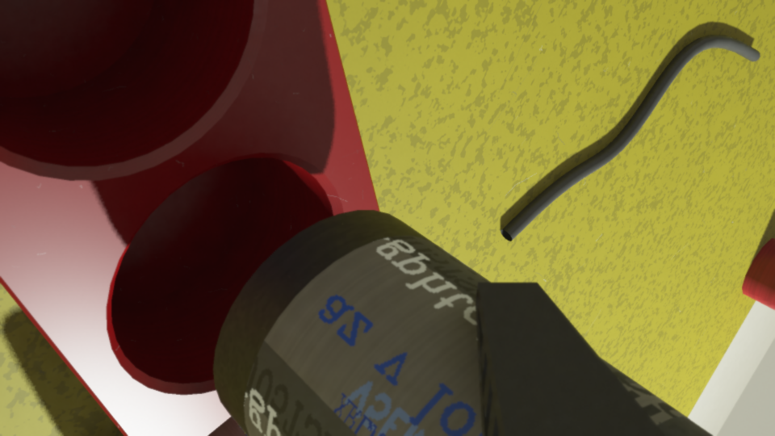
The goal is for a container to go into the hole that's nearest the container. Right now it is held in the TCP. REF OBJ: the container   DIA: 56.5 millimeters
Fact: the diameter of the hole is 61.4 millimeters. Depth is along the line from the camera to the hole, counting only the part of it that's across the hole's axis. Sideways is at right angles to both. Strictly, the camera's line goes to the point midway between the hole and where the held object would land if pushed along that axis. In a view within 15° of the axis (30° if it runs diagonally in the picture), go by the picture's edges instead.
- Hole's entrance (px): (239, 279)
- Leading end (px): (322, 318)
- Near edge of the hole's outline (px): (160, 213)
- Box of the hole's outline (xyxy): [115, 161, 339, 387]
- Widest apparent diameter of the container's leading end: 237 px
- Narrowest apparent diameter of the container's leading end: 144 px
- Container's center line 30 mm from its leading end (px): (410, 398)
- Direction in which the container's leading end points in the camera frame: [-0.64, -0.45, 0.62]
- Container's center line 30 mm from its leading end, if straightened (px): (413, 395)
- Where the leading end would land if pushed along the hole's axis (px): (262, 267)
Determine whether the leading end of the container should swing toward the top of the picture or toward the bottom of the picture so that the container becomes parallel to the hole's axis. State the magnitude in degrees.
Down, 2°
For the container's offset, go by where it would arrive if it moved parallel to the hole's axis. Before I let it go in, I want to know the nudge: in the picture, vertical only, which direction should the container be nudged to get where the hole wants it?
Down
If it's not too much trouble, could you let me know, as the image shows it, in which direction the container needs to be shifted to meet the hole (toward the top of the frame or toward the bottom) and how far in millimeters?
Toward the bottom of the frame, 5.6 mm
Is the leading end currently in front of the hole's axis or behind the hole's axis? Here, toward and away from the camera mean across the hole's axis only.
Behind
